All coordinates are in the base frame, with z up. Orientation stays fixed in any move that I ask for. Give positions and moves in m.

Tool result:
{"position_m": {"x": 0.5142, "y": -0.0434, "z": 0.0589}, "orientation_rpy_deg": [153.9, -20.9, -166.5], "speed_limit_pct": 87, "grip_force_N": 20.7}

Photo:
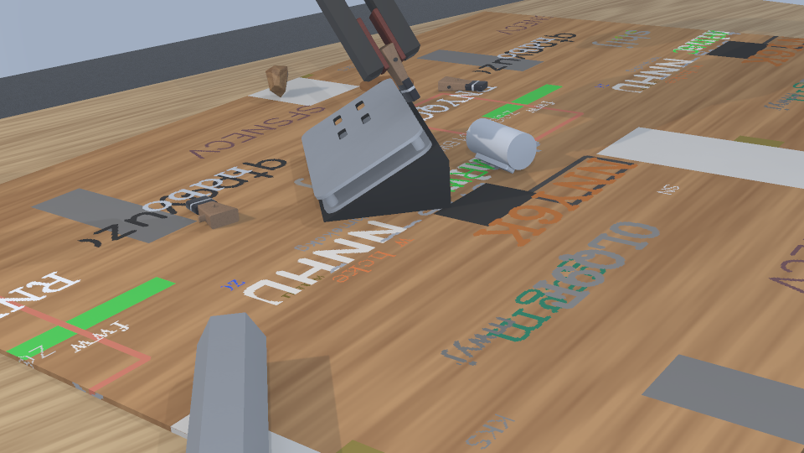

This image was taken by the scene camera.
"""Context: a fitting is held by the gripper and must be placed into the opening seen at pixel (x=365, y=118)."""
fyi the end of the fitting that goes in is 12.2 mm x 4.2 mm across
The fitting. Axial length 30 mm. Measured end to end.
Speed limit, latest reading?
87%
